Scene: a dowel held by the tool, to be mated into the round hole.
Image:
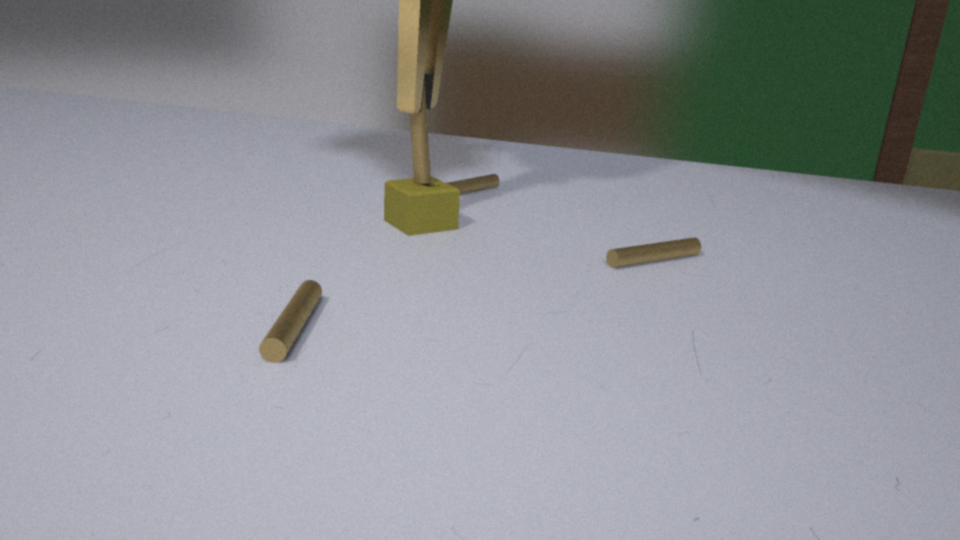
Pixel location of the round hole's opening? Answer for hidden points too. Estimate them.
(431, 184)

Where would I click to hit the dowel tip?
(422, 182)

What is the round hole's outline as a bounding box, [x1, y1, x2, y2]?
[422, 182, 440, 186]

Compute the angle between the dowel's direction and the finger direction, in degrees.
12

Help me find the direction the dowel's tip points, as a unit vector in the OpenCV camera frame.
[0.04, 0.96, 0.28]

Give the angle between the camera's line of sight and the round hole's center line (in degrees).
76

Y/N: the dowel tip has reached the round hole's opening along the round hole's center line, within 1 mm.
yes

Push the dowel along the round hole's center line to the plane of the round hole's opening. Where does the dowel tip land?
(422, 183)

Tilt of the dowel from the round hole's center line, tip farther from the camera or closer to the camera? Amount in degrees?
4° closer
